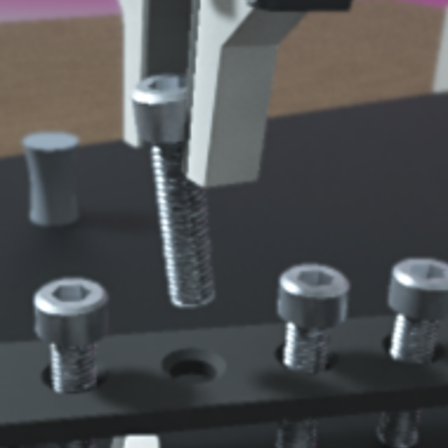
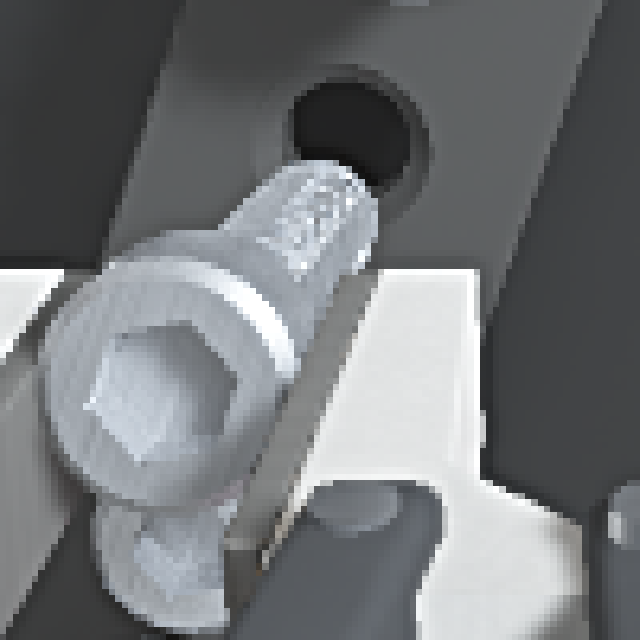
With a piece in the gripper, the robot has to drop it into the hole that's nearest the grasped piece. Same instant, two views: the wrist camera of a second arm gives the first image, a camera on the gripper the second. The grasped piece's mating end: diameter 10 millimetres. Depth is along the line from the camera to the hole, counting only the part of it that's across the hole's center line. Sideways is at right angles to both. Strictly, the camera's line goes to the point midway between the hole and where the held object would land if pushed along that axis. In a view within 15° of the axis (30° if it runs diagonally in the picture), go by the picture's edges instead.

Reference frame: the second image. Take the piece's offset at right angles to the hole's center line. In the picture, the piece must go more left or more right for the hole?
More left
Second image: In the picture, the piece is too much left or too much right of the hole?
Too much right
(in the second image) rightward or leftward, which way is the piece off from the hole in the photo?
rightward
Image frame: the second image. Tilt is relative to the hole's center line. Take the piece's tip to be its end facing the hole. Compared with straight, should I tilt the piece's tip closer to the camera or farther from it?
Closer to the camera.
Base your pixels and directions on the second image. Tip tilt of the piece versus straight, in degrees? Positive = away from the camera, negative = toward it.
+7°
